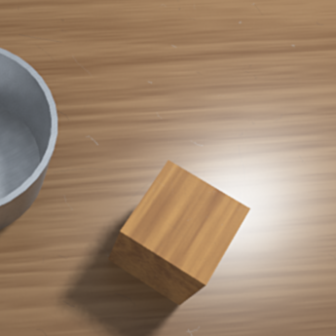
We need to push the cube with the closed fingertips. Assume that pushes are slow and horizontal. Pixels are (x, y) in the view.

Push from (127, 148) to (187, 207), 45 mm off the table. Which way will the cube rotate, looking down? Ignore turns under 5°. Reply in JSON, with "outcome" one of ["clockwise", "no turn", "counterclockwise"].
{"outcome": "clockwise"}
